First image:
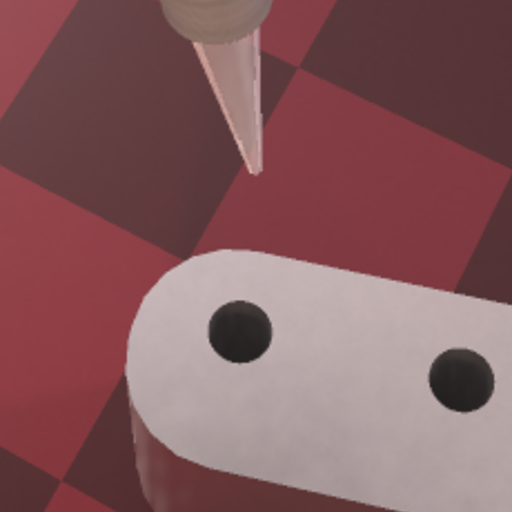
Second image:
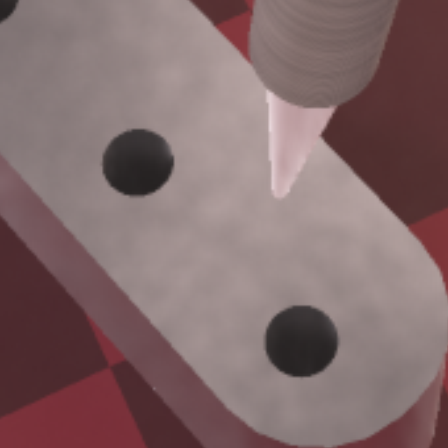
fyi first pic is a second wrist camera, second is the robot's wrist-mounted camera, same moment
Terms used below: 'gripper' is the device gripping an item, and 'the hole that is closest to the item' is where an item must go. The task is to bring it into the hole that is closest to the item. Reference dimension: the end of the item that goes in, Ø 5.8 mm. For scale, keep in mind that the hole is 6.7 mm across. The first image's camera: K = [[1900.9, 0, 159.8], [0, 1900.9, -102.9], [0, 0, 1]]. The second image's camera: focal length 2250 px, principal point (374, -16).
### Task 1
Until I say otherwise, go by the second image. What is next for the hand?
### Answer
Swing the item's upper end 5° to the left and 3° further from the camera, pivoting on its tip. Move the item 0.9 mm to the right. Then guide it straight in.
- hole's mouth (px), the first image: (240, 331)
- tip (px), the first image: (255, 168)
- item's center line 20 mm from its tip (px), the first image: (232, 65)
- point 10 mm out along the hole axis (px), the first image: (241, 298)
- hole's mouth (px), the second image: (301, 341)
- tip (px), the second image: (279, 190)
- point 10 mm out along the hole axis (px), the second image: (299, 309)
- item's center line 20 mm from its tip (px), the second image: (300, 105)
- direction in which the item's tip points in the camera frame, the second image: [-0.11, 0.36, 0.93]
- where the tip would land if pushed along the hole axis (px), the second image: (291, 340)
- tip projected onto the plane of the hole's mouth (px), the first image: (247, 327)
